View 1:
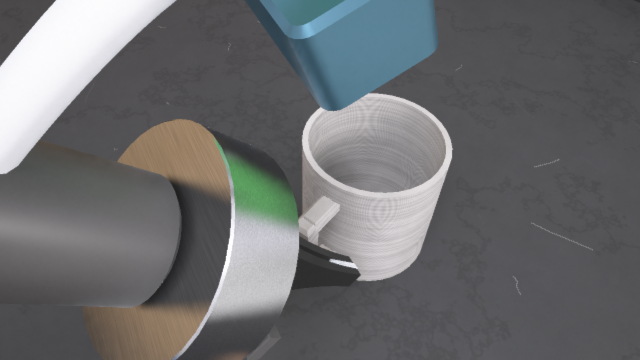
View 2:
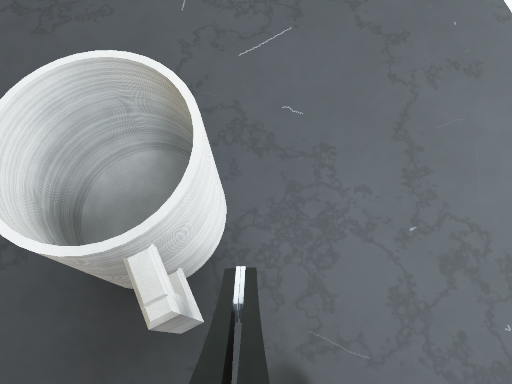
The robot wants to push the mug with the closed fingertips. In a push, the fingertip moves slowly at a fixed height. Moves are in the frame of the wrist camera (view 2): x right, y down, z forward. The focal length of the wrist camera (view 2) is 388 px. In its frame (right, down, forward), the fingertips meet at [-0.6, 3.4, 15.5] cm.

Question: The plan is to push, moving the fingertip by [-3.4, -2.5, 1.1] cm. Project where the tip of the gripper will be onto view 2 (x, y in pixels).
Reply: [161, 212]

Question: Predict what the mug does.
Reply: It slides along with almost no turn.
